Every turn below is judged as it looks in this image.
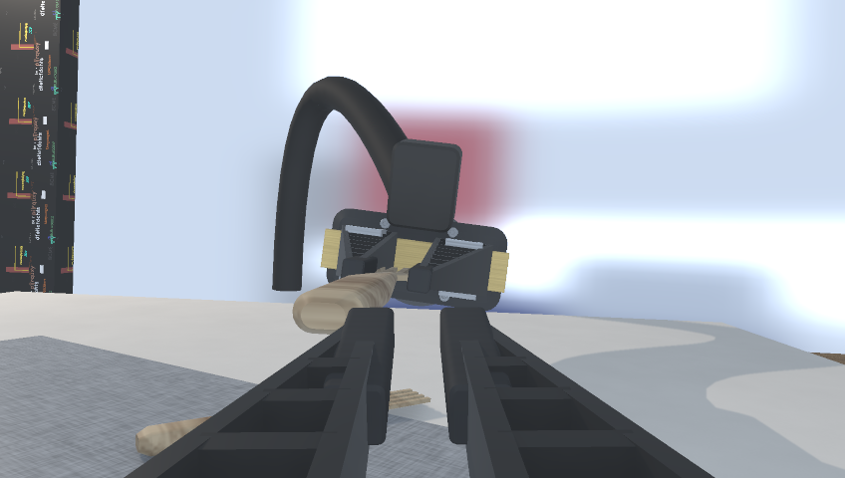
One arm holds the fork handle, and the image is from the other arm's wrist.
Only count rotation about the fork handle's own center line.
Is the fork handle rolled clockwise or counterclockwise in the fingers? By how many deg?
counterclockwise, 5.1°

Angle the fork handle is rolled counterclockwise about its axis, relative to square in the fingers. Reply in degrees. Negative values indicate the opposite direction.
5.1
